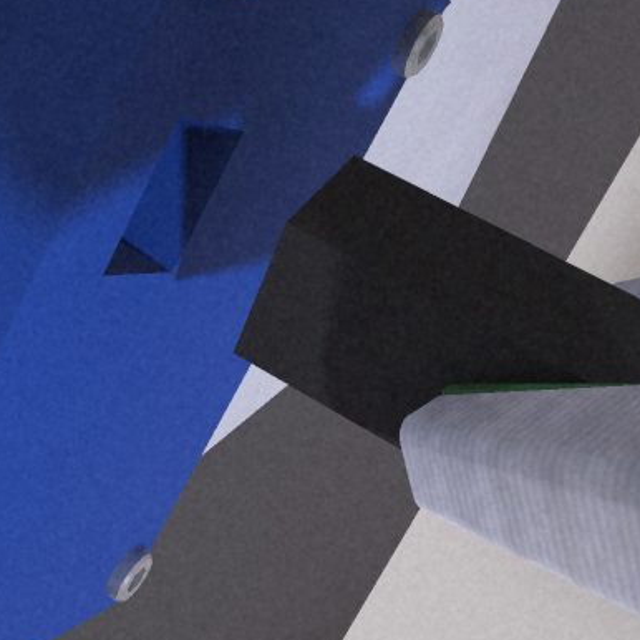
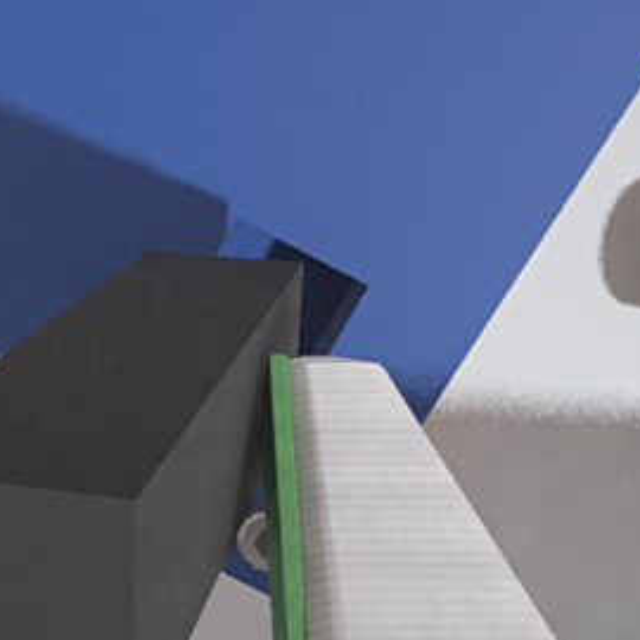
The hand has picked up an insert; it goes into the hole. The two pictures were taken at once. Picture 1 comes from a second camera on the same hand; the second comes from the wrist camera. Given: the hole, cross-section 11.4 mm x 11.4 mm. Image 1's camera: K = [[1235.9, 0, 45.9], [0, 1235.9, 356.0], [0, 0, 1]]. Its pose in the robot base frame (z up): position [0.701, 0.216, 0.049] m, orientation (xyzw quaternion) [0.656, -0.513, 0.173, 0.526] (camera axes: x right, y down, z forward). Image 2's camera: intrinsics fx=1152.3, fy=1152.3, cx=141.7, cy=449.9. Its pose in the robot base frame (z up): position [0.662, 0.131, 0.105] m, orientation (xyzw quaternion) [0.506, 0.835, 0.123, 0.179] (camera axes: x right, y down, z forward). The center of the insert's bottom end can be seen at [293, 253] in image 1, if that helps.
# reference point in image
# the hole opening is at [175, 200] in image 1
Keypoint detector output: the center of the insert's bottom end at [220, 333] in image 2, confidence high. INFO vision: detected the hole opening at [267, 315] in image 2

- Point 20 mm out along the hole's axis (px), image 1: [435, 350]
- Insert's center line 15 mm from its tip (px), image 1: [498, 364]
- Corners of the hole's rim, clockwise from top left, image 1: [179, 117], [243, 131], [172, 272], [102, 275]
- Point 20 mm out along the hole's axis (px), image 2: [242, 404]
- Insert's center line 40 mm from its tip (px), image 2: [19, 583]
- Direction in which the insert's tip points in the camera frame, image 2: [0.26, -0.34, 0.90]
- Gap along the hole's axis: 8.3 mm
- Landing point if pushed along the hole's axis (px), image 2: [232, 302]
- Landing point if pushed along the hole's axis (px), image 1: [194, 197]
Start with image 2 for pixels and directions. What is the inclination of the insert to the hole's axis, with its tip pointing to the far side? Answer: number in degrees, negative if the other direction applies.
+1
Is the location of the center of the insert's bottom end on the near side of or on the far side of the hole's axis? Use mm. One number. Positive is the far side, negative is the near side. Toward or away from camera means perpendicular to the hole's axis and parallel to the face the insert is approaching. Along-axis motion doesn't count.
-0.1
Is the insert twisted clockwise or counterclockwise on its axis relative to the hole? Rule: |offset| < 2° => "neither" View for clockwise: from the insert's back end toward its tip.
Counterclockwise
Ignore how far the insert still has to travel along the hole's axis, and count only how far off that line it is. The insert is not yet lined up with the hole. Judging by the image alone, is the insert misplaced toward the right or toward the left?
Toward the left
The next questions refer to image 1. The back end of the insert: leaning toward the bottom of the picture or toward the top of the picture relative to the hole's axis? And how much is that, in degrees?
Up, 1°
